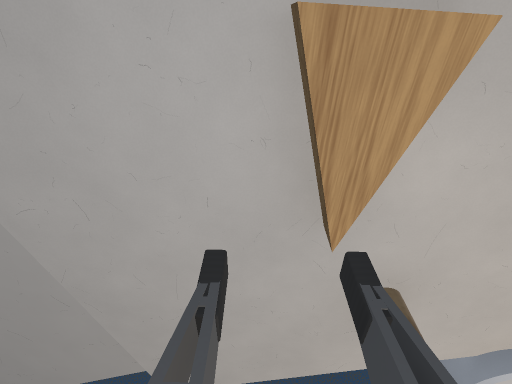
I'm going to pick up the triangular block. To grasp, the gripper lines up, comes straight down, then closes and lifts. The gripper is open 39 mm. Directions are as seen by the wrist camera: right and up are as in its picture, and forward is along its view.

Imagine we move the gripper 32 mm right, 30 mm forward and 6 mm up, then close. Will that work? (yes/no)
no

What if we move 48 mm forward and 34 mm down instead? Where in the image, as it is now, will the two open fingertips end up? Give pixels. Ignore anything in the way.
[237, 302] and [312, 304]
